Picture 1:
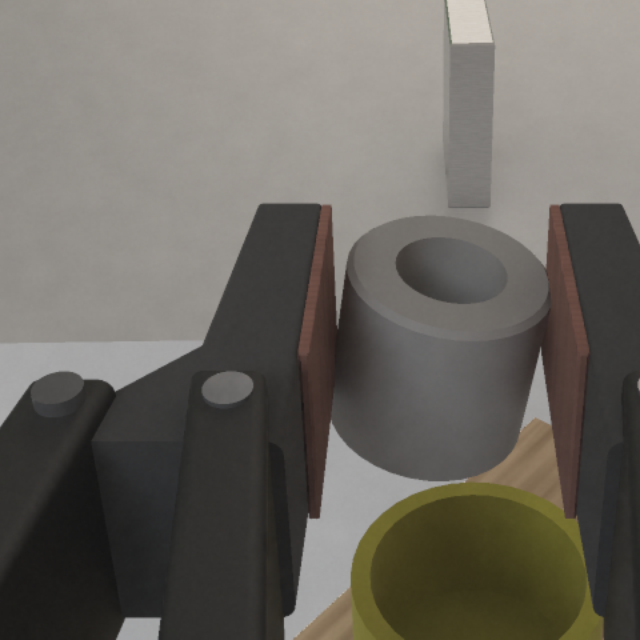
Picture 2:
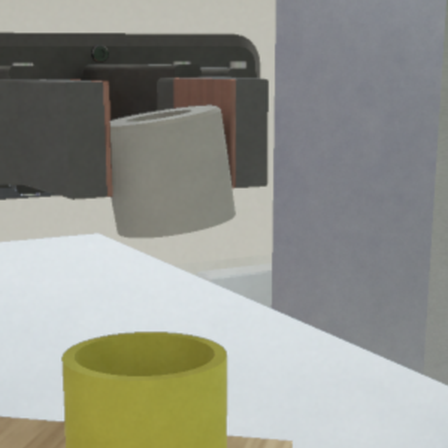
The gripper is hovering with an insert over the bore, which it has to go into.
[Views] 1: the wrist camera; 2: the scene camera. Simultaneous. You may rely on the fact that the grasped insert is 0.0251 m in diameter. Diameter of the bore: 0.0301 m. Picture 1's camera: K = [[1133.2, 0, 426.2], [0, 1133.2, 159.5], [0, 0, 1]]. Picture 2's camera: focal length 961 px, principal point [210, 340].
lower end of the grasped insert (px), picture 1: [424, 409]
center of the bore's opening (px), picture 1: [477, 572]
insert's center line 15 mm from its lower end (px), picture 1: [442, 316]
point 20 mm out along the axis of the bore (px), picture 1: [481, 462]
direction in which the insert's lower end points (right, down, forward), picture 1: [-0.15, 0.86, 0.48]
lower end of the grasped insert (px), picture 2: [176, 222]
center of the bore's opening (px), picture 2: [144, 353]
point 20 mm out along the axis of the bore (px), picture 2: [142, 262]
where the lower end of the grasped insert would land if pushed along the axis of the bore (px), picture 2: [178, 350]
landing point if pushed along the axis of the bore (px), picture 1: [425, 566]
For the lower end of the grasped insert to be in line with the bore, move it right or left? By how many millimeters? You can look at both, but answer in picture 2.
7 mm left
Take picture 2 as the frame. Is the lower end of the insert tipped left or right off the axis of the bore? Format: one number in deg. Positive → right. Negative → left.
8.5
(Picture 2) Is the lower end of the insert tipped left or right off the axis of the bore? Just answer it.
right
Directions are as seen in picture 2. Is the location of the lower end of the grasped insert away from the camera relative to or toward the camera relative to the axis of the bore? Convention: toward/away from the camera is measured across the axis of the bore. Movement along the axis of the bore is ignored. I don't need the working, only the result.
away
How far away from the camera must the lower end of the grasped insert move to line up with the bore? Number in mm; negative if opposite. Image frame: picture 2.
-2
